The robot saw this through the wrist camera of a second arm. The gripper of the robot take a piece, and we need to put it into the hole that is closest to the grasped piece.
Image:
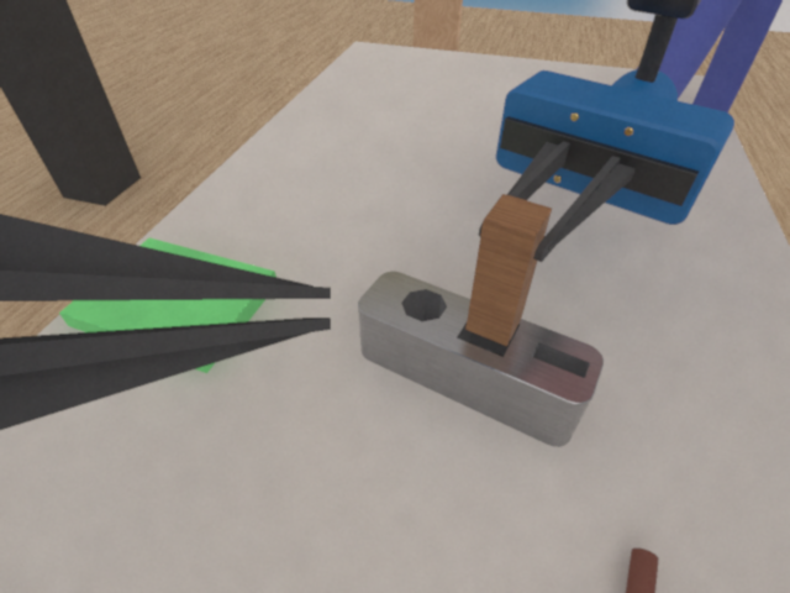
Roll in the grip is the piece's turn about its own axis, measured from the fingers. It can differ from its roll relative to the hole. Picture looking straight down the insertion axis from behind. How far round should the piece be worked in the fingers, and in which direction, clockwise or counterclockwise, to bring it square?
6.8° clockwise

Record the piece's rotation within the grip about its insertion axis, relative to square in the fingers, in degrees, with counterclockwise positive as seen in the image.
+6.8°

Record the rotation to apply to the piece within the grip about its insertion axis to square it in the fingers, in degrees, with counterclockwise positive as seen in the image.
-6.8°

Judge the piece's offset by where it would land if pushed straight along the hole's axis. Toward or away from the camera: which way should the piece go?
Toward the camera

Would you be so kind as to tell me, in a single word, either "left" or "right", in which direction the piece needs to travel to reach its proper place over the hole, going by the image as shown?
left

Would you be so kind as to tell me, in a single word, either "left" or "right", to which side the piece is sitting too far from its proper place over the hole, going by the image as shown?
right

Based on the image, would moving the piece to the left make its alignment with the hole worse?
No
